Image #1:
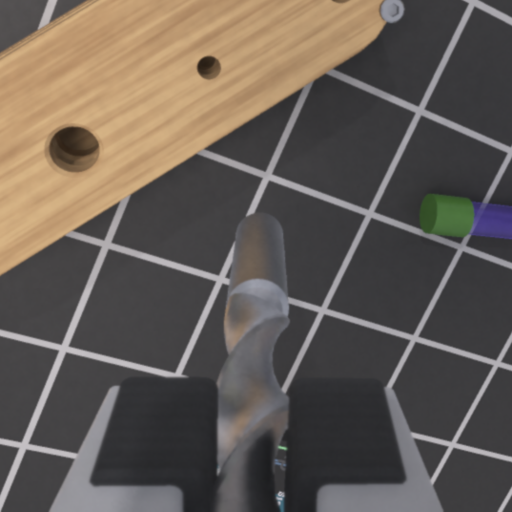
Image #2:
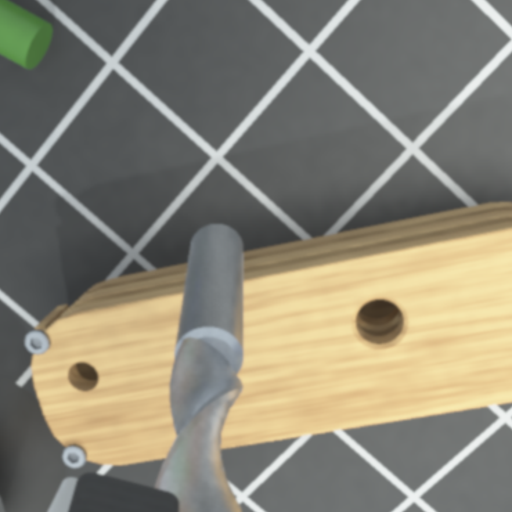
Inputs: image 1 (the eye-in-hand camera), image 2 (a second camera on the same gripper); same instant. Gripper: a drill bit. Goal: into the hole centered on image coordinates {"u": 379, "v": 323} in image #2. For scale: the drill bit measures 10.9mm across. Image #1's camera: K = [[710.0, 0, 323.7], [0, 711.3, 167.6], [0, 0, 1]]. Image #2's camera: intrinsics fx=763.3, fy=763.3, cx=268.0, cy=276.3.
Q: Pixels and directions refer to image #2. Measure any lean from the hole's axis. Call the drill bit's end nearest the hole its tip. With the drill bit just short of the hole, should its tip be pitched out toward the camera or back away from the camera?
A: Back away from the camera
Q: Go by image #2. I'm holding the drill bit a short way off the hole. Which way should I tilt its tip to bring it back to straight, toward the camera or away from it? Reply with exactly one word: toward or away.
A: away
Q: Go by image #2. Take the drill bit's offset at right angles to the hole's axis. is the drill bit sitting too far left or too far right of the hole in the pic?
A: too far left
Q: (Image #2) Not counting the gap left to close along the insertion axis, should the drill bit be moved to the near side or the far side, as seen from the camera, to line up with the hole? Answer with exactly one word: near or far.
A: far
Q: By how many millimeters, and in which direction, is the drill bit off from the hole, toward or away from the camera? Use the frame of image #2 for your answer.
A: 21.0 mm toward the camera
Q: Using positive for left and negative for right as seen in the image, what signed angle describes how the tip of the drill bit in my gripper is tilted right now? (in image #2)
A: 8°
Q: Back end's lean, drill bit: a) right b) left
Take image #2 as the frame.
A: a
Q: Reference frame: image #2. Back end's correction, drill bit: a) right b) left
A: b
